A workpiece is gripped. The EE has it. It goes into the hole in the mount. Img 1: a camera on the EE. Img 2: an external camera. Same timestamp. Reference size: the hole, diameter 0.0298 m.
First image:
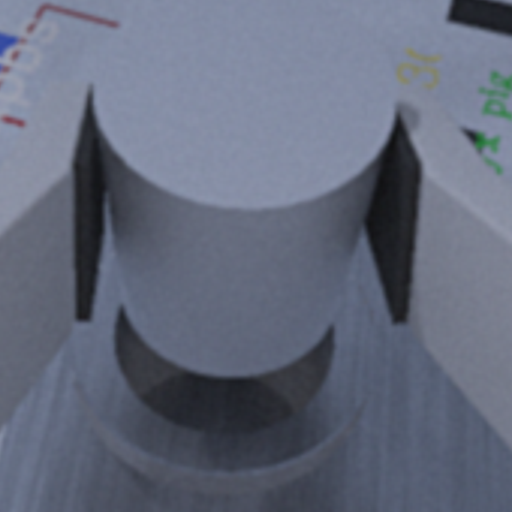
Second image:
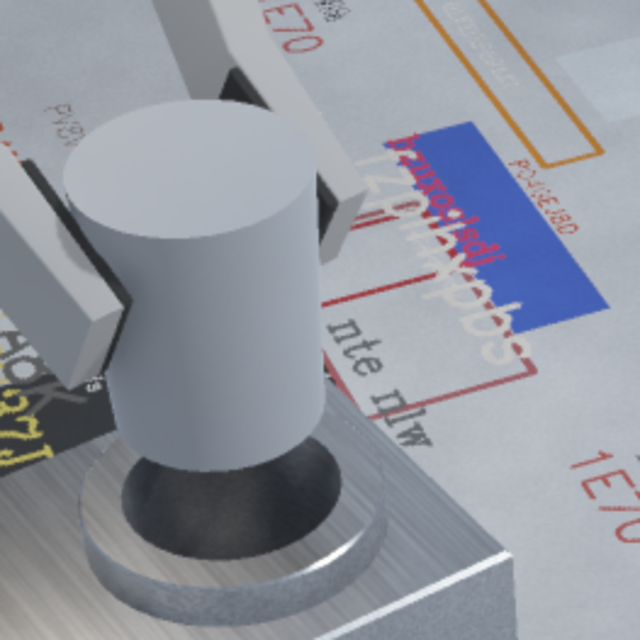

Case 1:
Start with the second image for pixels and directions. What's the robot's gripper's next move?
It's lined up and straight, so push it straight in.
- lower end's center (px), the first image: (230, 280)
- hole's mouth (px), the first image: (224, 336)
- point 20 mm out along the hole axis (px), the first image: (232, 256)
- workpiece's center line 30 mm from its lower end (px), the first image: (241, 131)
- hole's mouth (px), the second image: (231, 488)
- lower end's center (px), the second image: (220, 406)
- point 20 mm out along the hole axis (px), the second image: (215, 371)
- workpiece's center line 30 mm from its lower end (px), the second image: (196, 217)
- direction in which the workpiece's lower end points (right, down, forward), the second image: [-0.01, 0.75, 0.66]
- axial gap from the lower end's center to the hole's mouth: 14 mm
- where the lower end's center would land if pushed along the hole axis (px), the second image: (231, 489)
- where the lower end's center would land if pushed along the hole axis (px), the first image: (225, 335)
